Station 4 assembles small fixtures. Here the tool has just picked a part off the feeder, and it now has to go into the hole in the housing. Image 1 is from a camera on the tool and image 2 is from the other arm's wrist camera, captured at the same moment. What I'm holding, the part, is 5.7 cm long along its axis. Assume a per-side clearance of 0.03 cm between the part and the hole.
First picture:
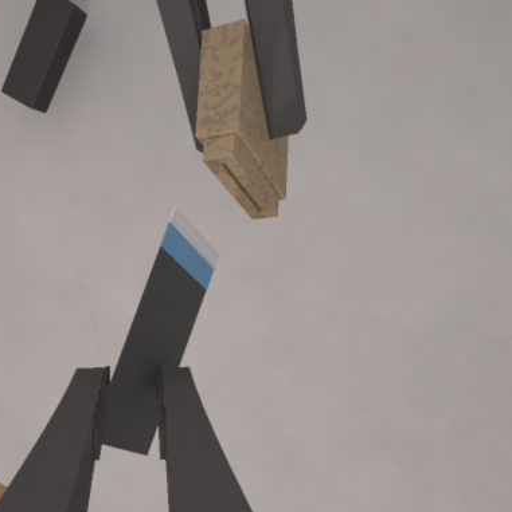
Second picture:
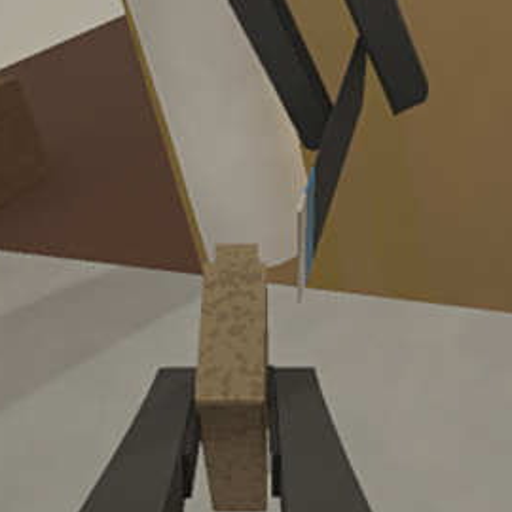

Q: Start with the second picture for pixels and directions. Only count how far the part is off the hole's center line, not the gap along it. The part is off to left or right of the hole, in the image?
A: Right

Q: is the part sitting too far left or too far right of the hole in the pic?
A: too far right

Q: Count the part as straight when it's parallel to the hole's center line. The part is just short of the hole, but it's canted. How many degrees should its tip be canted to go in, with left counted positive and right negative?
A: -15°

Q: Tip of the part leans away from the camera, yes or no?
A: Yes

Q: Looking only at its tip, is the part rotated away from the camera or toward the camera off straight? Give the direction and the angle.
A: Away from the camera, 5°

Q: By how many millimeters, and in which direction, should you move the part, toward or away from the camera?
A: 1.9 mm away from the camera
